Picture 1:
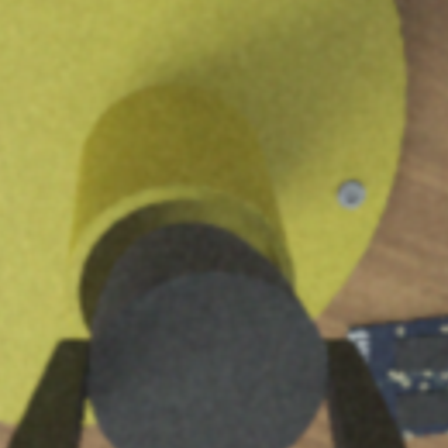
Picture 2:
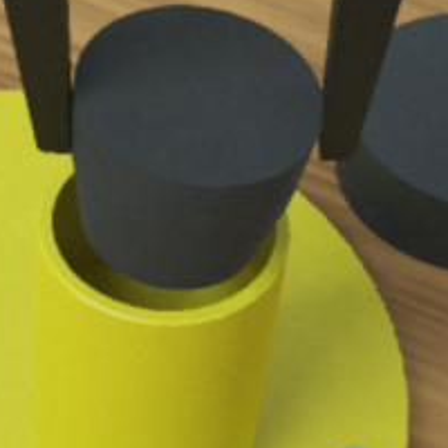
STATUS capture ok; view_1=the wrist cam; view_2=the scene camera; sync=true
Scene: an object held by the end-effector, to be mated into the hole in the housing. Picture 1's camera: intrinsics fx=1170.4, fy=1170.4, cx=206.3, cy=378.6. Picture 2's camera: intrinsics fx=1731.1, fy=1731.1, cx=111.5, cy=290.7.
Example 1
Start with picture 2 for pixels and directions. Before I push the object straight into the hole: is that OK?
Not yet. Swing the object's tail end 4 deg to the left, pivoting on its leading end. Shift the object 1.0 mm to the left. Then slide it straight in.
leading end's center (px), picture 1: x=188, y=299
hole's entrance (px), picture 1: x=181, y=295
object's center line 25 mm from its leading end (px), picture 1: x=209, y=381
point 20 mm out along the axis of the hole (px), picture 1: x=186, y=358
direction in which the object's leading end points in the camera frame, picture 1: [-0.13, -0.50, 0.85]
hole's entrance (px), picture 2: x=164, y=222
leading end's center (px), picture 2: x=171, y=219
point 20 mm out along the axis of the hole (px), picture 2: x=174, y=123
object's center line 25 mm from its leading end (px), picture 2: x=199, y=93
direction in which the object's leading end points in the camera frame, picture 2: [-0.12, 0.62, 0.78]
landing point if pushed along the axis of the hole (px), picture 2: x=171, y=224
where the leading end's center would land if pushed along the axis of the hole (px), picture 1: x=188, y=296
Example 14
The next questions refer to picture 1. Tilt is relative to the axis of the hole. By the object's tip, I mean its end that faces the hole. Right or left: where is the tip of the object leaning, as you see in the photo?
left
